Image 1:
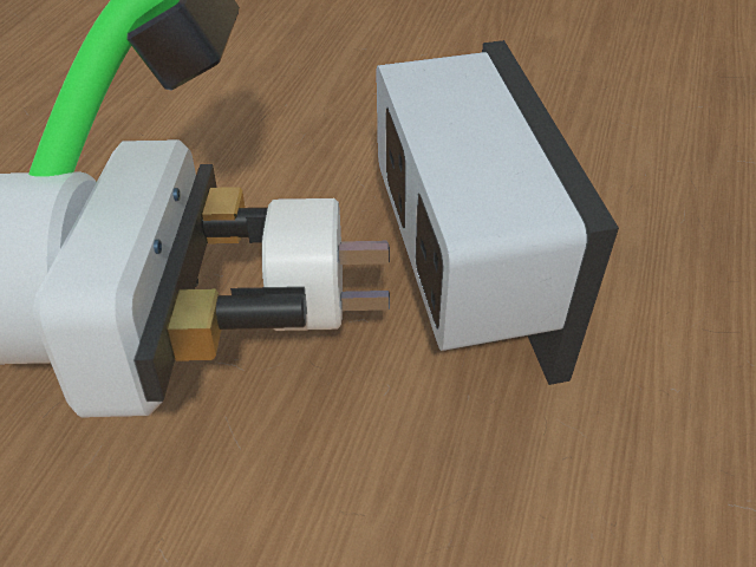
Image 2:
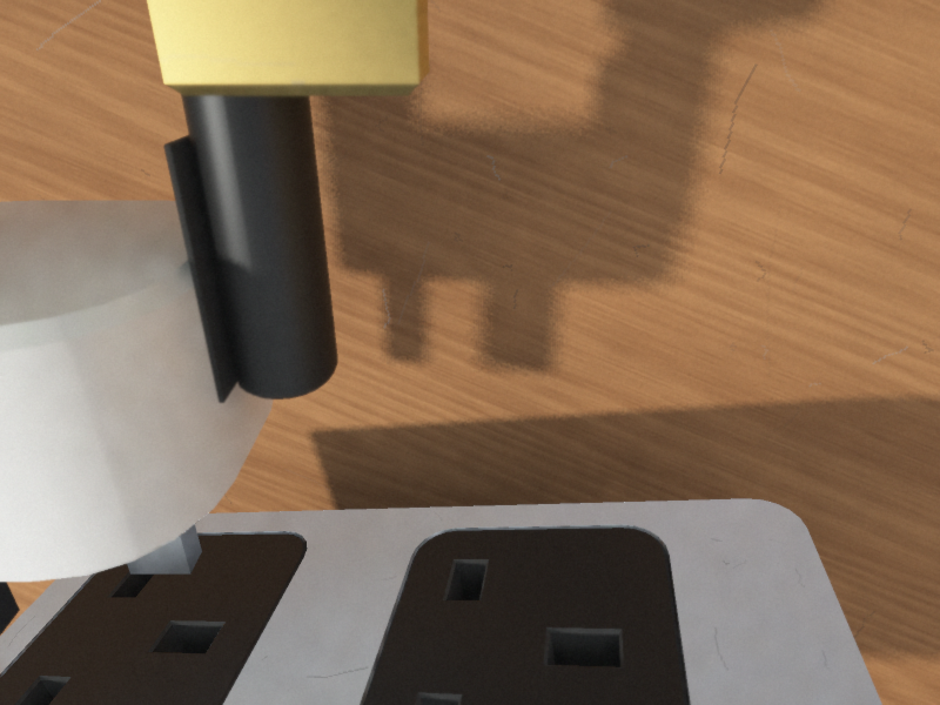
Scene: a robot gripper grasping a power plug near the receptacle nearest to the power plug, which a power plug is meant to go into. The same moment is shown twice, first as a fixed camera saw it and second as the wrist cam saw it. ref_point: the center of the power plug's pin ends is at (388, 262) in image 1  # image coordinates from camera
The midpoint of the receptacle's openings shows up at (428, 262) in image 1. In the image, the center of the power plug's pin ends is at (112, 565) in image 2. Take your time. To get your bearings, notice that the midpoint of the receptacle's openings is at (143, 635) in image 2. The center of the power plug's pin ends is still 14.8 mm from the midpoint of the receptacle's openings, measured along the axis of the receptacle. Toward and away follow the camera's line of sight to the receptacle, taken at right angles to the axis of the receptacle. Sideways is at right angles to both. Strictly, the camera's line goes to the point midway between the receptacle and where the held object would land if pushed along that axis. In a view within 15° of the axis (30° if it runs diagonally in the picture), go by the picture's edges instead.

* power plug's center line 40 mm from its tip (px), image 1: (283, 264)
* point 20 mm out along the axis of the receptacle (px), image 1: (376, 270)
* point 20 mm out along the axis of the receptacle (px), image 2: (84, 531)
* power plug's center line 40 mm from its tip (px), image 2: (15, 291)
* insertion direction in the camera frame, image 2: [0.18, 0.89, 0.42]
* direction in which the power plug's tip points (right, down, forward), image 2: [0.00, 0.89, 0.46]
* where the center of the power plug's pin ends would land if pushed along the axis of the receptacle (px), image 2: (154, 641)
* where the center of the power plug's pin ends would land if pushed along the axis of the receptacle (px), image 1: (426, 255)
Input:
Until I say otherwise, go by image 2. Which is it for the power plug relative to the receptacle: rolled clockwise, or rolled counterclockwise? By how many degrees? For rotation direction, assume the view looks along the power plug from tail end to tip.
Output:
counterclockwise, 10.0°
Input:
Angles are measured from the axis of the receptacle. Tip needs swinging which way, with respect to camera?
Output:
Toward the camera.
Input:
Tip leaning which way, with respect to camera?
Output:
Away from the camera.
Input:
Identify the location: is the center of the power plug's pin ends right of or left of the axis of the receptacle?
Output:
right
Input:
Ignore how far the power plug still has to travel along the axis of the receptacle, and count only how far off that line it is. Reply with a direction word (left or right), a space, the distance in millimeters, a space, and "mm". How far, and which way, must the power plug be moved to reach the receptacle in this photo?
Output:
left 0.9 mm
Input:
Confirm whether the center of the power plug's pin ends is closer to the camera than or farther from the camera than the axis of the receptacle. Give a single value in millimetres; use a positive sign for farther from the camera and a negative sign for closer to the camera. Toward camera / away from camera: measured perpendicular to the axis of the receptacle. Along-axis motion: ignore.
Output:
-2.6
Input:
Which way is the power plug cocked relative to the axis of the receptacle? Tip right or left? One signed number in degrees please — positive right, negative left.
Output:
-6.1
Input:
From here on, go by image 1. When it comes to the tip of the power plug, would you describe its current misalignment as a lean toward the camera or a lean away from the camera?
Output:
Toward
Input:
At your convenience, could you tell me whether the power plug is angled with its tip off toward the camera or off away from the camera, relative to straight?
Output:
Toward
